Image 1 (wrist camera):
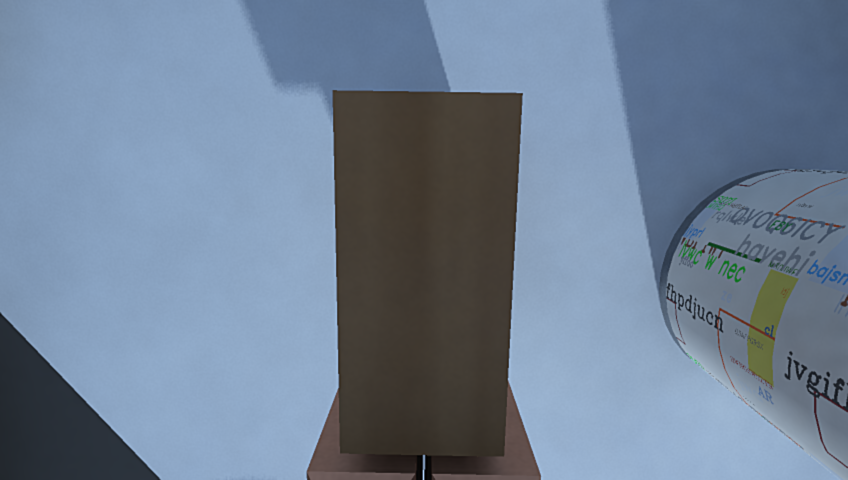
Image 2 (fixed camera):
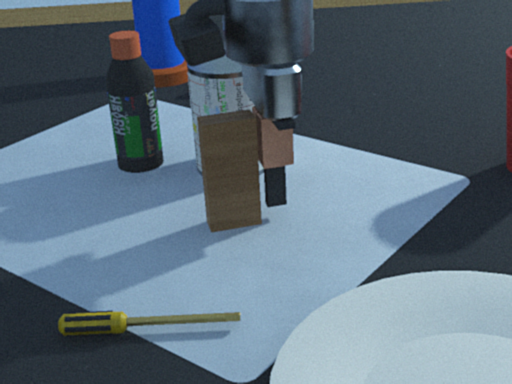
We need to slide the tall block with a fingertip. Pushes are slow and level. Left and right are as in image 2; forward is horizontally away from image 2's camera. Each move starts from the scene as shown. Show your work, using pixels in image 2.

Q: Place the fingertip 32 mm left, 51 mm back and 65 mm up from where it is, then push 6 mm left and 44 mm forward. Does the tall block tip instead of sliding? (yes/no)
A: Center of mass: (230, 171)
Path: (233, 163) to (227, 141)
The push is 77 mm up, and the edge of the base is 11 mm past the center of mass.
Tipping takes table friction over about 0.1, and most tables have more.
Answer: yes

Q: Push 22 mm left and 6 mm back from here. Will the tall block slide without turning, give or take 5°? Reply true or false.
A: Center of mass: (230, 171)
Path: (276, 203) to (250, 208)
The line of the push goes through the center of mass.
That leaves almost no lever to turn it.
Answer: true

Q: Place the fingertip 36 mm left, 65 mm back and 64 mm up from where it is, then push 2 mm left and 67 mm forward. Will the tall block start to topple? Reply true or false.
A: Center of mass: (230, 171)
Path: (228, 172) to (227, 138)
The push is 76 mm up, and the edge of the base is 11 mm past the center of mass.
Tipping takes table friction over about 0.1, and most tables have more.
Answer: true

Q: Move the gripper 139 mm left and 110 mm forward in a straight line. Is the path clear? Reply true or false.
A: Path of the gripper's tip: (276, 203) to (136, 159)
Height above the table: 12 mm to 12 mm
After 6 mm, a finger hits the tall block at (251, 112).
Answer: false

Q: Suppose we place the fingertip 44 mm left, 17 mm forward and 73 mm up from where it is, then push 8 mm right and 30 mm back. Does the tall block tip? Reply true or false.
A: Center of mass: (230, 171)
Path: (220, 122) to (228, 135)
The push is 85 mm up, and the edge of the base is 11 mm past the center of mass.
Tipping takes table friction over about 0.1, and most tables have more.
Answer: true
